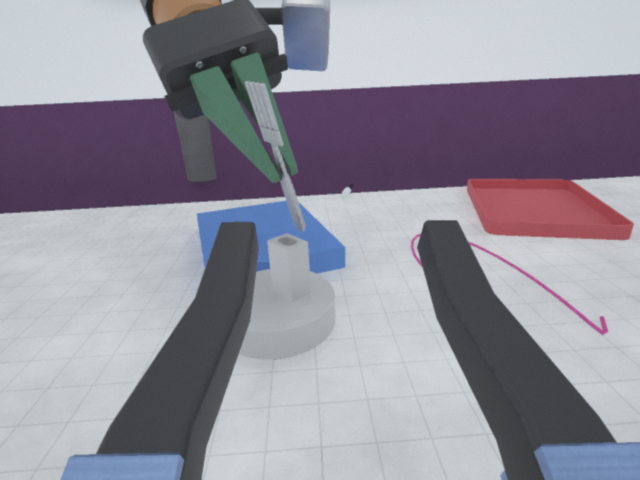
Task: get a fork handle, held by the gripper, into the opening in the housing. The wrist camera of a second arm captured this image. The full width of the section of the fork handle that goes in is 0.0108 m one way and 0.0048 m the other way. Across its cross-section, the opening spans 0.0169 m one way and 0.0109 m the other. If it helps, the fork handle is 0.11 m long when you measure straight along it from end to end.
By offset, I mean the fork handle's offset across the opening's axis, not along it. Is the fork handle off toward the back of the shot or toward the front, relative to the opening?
Toward the back
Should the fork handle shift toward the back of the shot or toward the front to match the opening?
Toward the front
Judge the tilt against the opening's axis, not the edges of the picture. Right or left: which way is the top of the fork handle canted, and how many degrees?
Left, 11.2 degrees
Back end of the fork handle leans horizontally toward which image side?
Left
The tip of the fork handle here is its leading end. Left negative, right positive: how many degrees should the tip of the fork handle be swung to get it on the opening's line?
-11.2°
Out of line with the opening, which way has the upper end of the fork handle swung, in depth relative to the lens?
Toward the lens
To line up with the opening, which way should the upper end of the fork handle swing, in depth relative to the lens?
Away from the lens
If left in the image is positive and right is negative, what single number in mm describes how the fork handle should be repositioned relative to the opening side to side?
+10.8 mm
